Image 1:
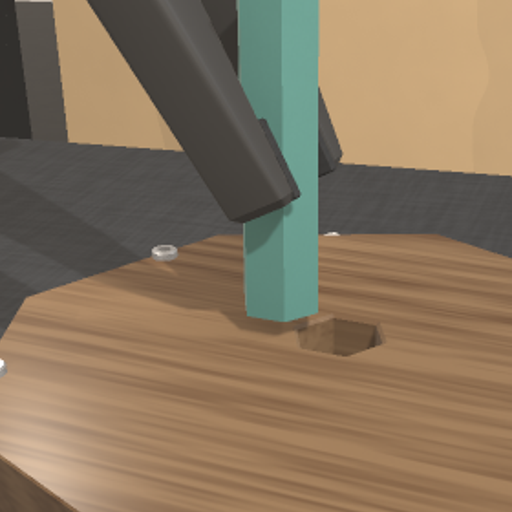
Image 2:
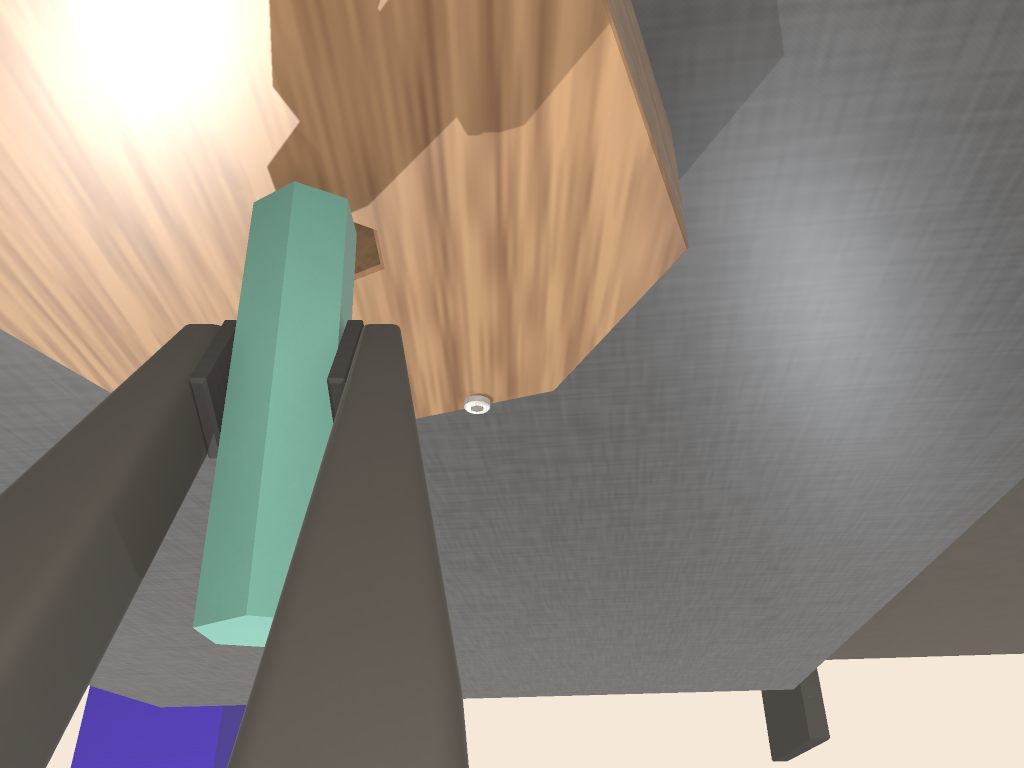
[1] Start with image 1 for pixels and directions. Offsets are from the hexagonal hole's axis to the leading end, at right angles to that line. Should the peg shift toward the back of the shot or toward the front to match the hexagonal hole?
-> Toward the front
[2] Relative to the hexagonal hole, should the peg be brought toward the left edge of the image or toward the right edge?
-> It should be brought toward the right edge.
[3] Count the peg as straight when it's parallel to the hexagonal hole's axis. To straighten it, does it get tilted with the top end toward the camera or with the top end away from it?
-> Top toward
